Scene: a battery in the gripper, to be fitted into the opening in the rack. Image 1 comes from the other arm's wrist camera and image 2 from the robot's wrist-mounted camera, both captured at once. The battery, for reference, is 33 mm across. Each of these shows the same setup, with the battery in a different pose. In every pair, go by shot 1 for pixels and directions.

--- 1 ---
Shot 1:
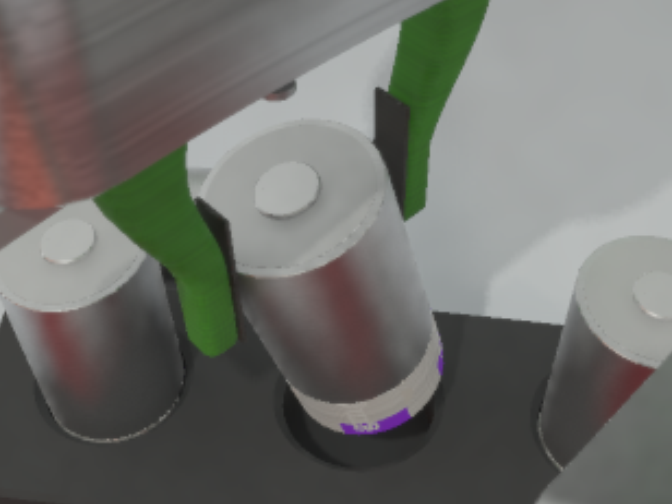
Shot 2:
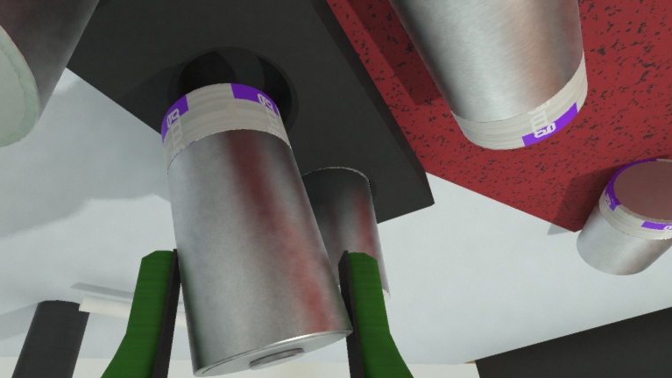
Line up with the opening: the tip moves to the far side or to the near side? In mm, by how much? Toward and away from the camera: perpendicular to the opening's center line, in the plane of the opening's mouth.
near side, 1.9 mm
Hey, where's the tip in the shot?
[367, 365]
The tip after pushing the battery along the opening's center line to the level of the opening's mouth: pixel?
[367, 390]
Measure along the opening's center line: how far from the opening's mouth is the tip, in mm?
9.6 mm

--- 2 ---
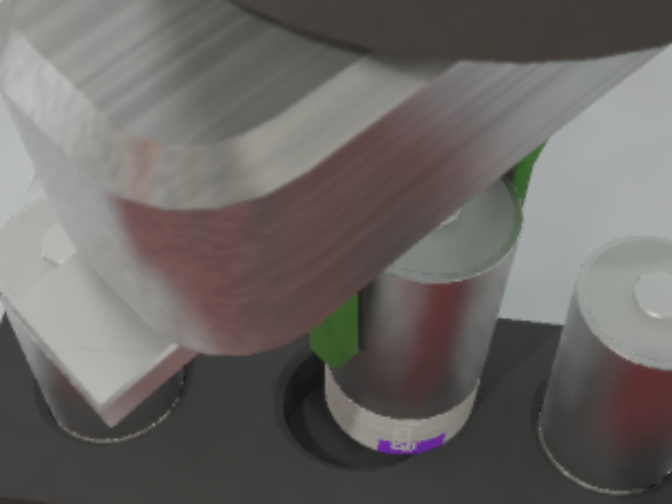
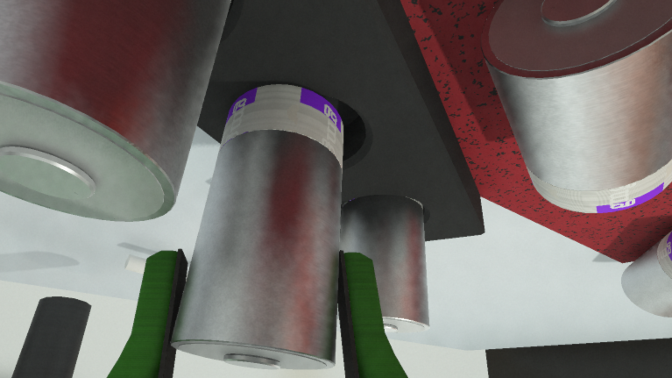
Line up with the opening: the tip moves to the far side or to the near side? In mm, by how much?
near side, 1.2 mm
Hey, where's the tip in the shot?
[399, 388]
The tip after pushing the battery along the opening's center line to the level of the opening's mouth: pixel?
[399, 393]
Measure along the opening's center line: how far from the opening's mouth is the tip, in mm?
1.9 mm

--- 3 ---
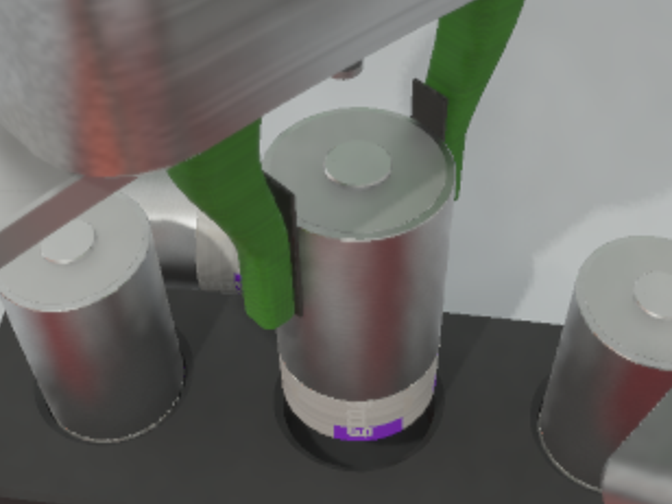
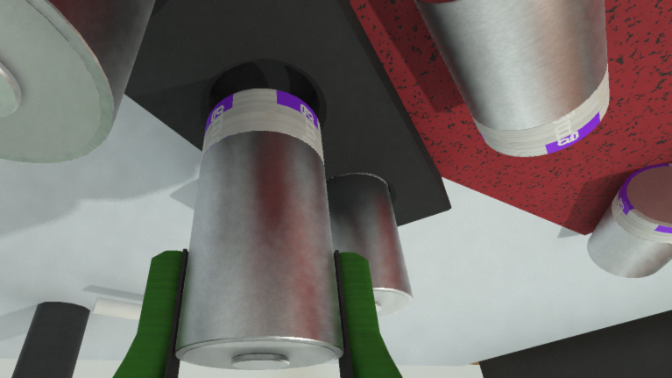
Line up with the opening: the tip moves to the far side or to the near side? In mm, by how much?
0.0 mm
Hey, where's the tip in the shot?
[358, 376]
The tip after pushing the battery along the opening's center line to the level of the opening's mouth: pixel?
[359, 397]
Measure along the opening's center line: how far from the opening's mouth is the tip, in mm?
8.0 mm

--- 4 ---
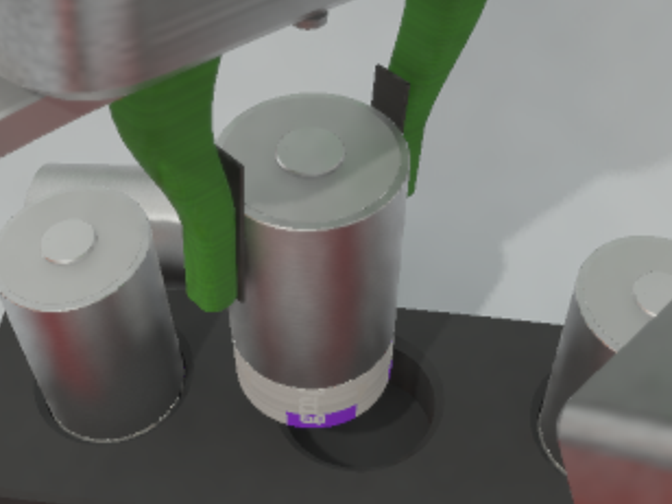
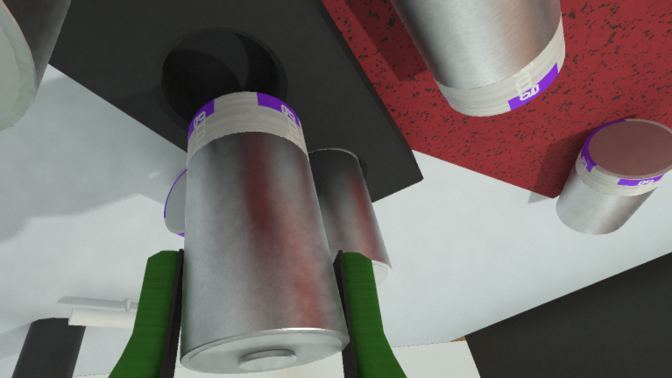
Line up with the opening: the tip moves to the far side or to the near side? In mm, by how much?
near side, 2.0 mm
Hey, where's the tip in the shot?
[313, 362]
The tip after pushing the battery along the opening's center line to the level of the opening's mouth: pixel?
[315, 391]
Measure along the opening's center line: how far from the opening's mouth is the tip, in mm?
11.2 mm

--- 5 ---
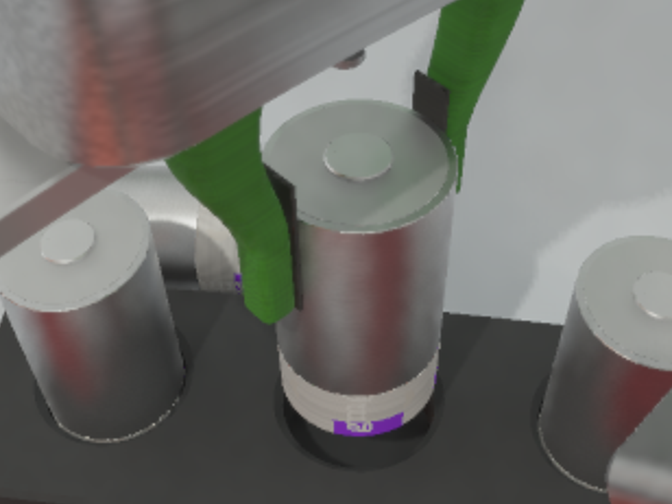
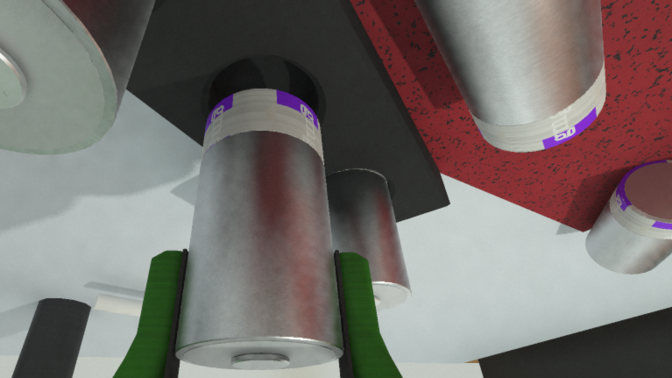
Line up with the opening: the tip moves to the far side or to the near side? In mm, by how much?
0.0 mm
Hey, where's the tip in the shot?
[358, 371]
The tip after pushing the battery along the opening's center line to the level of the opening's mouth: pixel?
[359, 397]
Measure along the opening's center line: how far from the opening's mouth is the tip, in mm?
10.0 mm
